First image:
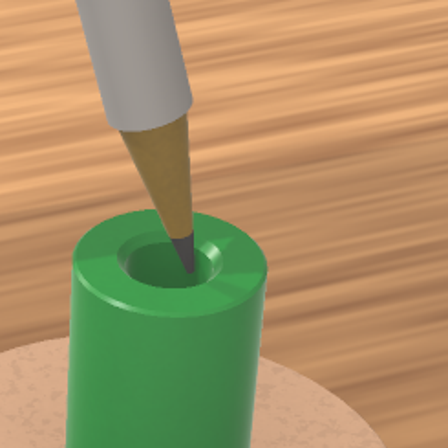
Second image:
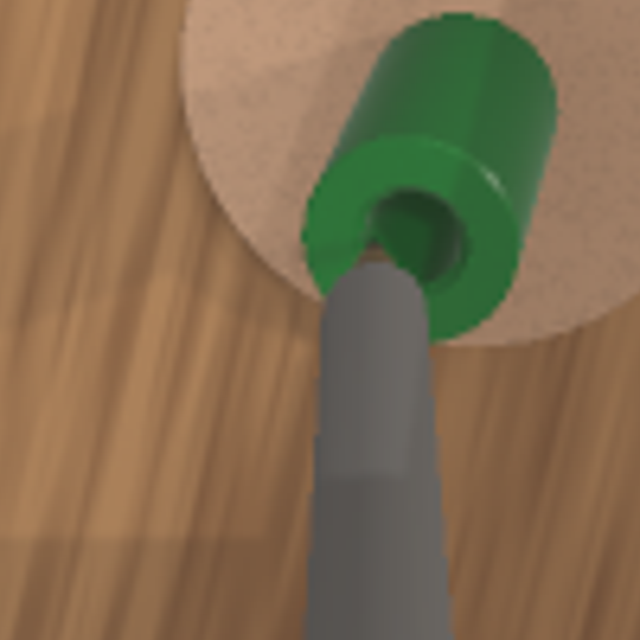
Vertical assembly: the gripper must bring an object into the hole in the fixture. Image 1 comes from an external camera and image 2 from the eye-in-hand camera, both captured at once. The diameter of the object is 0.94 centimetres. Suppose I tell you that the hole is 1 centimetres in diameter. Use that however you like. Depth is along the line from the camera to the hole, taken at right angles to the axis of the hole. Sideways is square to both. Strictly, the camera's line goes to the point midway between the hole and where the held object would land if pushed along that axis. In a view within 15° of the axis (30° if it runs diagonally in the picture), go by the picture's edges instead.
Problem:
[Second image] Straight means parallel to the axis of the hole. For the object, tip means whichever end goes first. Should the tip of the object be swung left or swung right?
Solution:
It should be swung right.

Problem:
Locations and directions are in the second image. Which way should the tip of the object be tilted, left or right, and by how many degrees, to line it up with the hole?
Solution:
Right, 7 degrees

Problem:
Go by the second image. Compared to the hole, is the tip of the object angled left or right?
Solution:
Left.

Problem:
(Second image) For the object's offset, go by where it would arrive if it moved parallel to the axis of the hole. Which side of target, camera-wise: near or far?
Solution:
Far.

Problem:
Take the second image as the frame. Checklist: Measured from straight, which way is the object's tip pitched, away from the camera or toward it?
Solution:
The tip is pitched 14° away from the camera.

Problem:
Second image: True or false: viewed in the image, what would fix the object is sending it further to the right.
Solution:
True

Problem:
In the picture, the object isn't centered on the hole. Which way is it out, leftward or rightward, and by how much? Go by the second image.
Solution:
Leftward, 3.4 mm

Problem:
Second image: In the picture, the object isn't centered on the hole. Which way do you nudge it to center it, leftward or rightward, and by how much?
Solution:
Rightward, 3.4 mm
